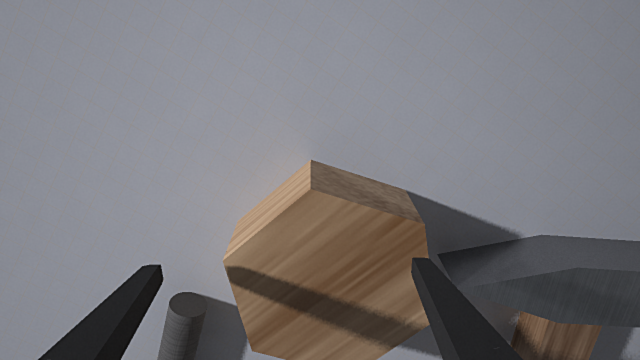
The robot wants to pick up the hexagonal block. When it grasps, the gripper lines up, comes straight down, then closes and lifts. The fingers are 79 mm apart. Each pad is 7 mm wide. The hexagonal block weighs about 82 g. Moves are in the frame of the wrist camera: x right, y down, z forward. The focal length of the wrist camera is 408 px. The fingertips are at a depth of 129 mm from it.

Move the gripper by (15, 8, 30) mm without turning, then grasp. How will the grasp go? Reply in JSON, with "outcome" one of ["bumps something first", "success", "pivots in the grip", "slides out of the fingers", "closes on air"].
{"outcome": "success"}
